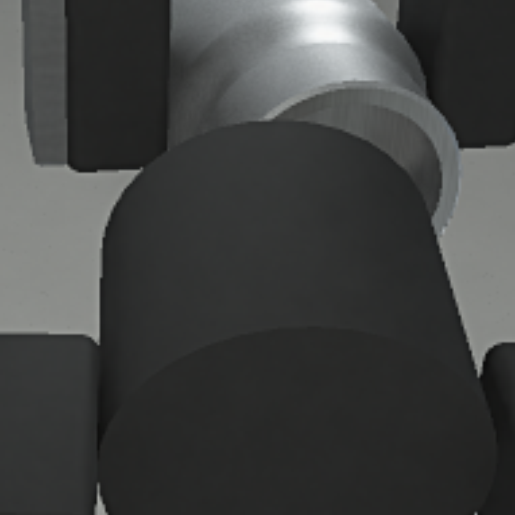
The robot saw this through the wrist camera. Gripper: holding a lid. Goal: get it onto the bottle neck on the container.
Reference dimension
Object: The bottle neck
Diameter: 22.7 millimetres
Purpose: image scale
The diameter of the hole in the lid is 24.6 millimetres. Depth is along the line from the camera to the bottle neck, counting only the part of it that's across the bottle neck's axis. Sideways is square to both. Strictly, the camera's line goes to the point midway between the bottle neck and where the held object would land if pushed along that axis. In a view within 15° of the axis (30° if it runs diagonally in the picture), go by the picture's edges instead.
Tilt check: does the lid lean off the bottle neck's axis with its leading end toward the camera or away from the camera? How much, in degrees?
Toward, 3 deg

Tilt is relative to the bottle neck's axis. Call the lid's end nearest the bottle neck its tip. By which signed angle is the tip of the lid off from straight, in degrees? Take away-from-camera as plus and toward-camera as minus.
-3°

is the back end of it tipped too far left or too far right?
left

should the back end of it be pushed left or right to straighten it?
right

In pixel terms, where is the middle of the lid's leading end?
(265, 255)

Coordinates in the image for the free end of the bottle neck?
(341, 197)

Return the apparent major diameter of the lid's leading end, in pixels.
331 px

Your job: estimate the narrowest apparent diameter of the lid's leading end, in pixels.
254 px

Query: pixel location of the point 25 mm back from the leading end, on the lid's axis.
(293, 467)

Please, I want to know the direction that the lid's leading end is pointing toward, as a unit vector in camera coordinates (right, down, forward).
[0.03, -0.61, 0.79]

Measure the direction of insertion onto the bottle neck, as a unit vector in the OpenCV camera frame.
[-0.12, -0.50, 0.86]

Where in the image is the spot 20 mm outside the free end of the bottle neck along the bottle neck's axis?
(417, 322)

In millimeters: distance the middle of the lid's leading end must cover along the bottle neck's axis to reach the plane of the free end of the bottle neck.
3.0 mm

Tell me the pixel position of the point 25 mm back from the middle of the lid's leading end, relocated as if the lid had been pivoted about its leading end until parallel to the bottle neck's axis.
(348, 433)

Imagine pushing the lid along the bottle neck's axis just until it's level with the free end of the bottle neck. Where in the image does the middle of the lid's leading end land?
(257, 238)
